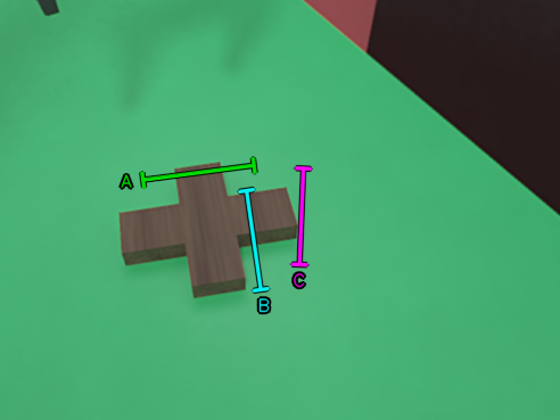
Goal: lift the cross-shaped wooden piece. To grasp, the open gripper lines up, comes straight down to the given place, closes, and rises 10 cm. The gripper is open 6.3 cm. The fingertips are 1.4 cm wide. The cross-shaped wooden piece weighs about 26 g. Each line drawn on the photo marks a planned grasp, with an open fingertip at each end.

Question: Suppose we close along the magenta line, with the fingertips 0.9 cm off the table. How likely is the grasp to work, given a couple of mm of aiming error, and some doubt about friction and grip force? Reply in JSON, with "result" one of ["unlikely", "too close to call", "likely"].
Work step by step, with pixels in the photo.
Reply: Open fingertips: (299, 264) and (303, 168)
Way in: clear.
The fingers overlap it by 0.3 cm from their tips.
They meet a corner or a slope.
That's too steep for friction to hold.
Answer: {"result": "unlikely"}
